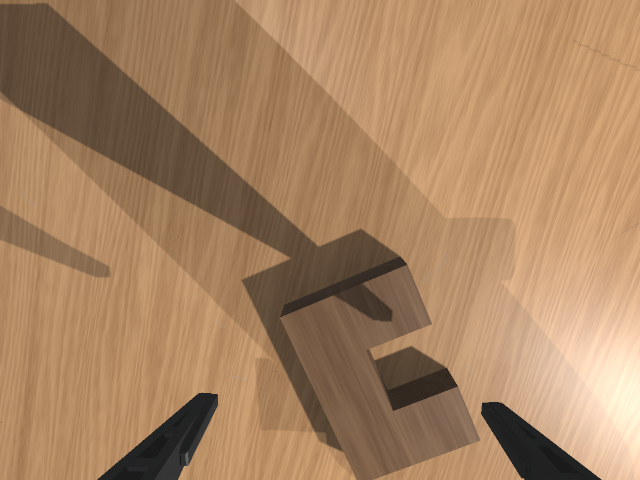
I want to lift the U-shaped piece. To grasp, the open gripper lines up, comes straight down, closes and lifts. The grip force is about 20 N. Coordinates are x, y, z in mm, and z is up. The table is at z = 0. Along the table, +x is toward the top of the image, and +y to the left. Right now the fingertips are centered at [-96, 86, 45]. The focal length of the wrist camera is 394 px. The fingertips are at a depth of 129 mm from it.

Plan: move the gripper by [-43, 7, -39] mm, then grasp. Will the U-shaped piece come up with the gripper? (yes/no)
no

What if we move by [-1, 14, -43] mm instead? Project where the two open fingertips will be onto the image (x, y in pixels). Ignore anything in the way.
[215, 345] and [412, 351]
